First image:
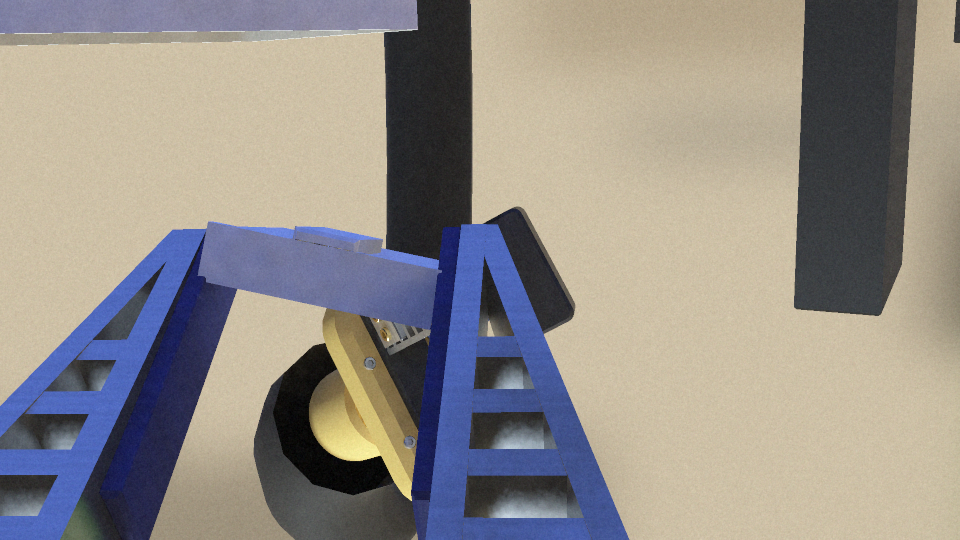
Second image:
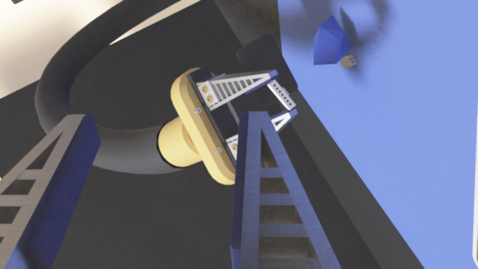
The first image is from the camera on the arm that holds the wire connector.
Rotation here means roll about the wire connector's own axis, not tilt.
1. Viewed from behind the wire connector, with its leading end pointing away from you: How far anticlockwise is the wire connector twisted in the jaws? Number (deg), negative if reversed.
-13

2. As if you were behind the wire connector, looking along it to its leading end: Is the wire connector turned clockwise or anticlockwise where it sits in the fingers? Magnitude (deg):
13° clockwise

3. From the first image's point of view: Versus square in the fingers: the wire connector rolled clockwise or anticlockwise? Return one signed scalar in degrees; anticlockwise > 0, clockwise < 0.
-13

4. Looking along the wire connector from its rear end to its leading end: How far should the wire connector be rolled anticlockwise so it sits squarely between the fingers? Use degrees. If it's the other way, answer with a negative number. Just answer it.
13

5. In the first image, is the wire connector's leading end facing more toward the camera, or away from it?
away
